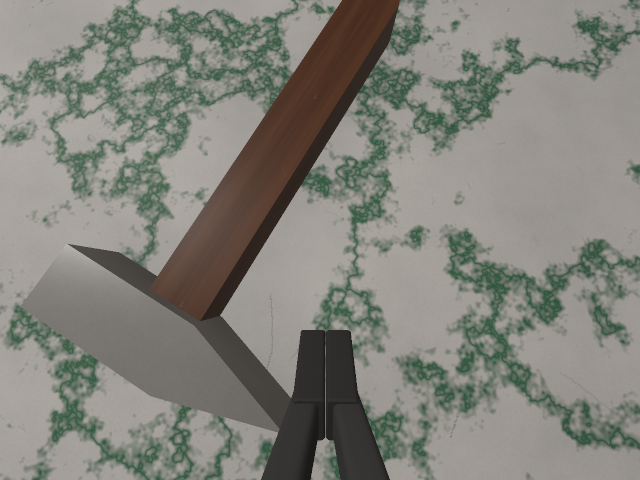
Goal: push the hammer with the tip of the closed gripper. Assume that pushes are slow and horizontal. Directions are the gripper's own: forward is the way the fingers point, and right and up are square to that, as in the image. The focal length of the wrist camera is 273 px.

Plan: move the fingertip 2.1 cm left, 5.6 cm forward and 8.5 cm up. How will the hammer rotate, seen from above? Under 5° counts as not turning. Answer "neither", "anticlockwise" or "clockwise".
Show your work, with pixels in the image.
The push goes from [325, 347] to [277, 104].
In the image, it goes mostly up.
The center of mass is at [171, 308].
The push's line passes right of the center of mass.
Pushing up, right of the center of mass, turns it counterclockwise.
Answer: anticlockwise

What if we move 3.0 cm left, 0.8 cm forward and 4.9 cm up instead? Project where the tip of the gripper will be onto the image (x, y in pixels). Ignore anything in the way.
[235, 218]

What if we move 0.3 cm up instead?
[325, 341]
